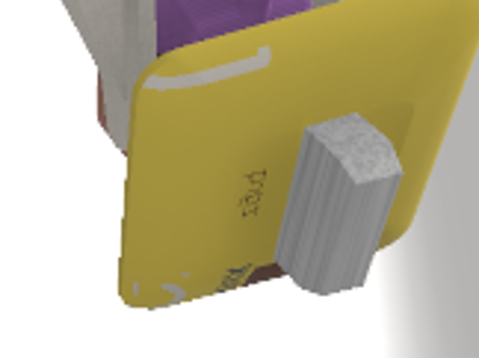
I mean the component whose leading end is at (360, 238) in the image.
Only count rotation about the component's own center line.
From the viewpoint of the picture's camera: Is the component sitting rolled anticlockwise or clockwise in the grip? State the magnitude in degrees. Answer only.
10° anticlockwise
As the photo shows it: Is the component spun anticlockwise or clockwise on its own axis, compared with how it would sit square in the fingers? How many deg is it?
10° anticlockwise
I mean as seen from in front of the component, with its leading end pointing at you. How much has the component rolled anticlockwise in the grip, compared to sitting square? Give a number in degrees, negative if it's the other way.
10
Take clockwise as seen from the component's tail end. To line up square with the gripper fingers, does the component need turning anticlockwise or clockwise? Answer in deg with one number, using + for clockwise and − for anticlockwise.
-10
